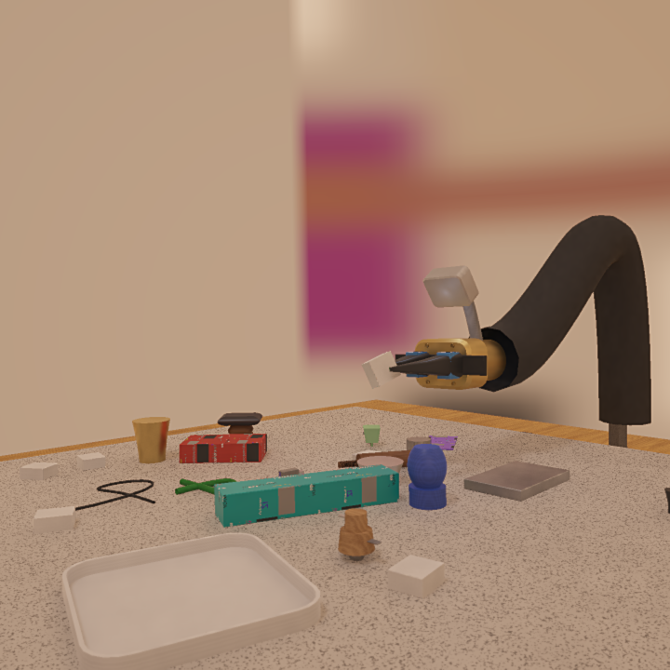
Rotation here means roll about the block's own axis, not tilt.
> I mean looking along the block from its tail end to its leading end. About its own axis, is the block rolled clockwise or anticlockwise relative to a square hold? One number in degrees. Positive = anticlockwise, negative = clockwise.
-17

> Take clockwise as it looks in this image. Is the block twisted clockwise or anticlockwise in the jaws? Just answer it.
Anticlockwise

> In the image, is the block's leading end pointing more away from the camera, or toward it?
Toward

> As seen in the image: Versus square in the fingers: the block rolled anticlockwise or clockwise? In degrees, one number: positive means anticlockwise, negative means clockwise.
17

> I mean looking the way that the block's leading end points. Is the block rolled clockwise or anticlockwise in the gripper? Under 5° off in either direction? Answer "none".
Clockwise
